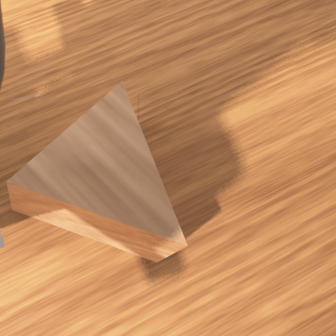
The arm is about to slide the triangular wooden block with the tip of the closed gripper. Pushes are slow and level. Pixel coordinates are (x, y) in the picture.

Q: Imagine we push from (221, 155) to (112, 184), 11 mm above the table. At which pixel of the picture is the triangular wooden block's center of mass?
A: (97, 181)

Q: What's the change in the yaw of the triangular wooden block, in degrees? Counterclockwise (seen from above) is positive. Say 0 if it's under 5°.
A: 0
